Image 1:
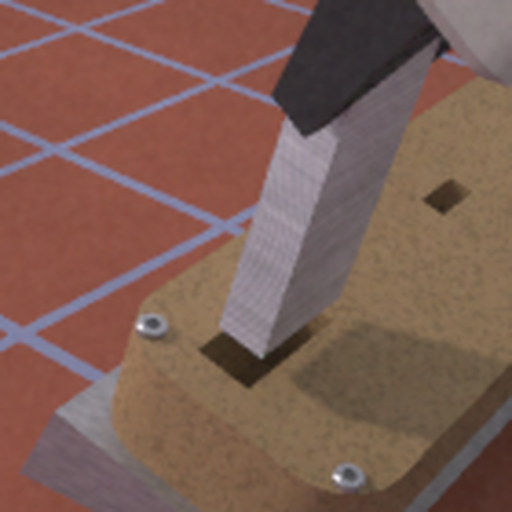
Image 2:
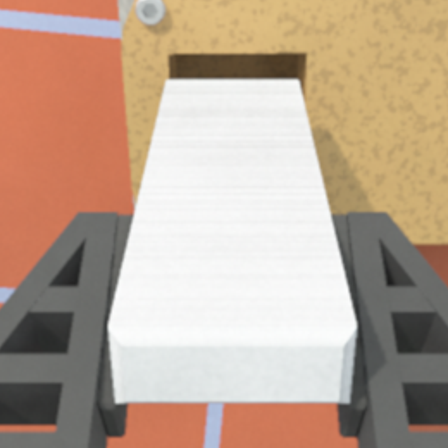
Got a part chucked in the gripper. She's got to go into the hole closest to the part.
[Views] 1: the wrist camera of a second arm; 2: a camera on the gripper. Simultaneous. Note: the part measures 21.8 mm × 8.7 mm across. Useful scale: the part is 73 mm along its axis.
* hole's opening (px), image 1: [267, 335]
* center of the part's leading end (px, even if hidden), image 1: [279, 316]
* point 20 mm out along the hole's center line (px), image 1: [299, 247]
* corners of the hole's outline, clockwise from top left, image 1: [196, 350], [284, 285], [333, 321], [248, 389]
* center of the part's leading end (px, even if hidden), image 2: [232, 103]
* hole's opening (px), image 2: [237, 83]
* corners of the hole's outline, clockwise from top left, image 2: [167, 53], [307, 52], [304, 112], [170, 113]
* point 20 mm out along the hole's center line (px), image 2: [238, 126]
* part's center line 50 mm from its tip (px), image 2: [232, 248]
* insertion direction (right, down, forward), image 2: [0.00, -0.50, 0.86]
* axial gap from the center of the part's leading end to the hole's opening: 6 mm
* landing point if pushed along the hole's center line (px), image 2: [232, 91]
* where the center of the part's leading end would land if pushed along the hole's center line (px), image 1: [269, 342]

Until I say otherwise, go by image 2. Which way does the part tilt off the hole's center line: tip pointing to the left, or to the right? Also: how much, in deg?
0.0°

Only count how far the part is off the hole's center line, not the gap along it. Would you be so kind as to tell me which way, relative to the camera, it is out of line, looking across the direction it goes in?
Away from the camera

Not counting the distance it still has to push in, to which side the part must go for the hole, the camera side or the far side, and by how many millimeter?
To the camera side, 1 mm.

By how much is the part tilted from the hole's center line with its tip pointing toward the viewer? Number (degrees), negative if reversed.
-0.8

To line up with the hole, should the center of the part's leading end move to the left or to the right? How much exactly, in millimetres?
right, 1 mm
